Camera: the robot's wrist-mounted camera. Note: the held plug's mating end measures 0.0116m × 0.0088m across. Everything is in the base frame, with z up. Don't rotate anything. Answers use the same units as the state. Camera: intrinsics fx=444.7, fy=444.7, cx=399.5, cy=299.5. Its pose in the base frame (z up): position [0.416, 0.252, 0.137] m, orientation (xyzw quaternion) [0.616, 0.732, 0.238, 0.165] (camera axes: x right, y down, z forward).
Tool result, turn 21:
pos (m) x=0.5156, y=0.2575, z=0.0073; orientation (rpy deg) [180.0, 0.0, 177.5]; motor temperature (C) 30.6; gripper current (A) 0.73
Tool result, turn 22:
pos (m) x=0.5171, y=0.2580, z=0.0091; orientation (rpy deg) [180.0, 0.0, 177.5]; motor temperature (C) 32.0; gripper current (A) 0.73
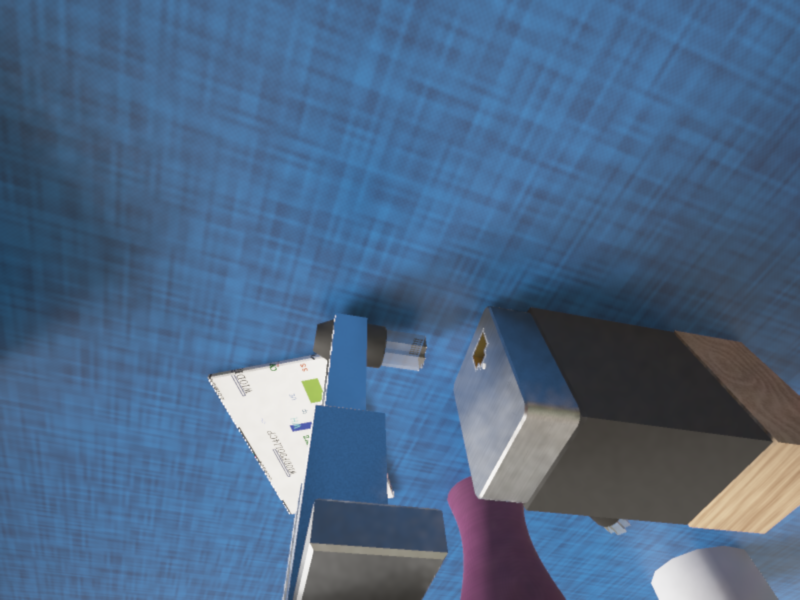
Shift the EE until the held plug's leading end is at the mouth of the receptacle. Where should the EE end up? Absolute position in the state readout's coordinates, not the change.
x=0.5125, y=0.2787, z=0.0093
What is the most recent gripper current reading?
0.73 A
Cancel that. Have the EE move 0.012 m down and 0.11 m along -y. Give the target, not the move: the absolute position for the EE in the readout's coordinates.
x=0.5171, y=0.1480, z=-0.0029
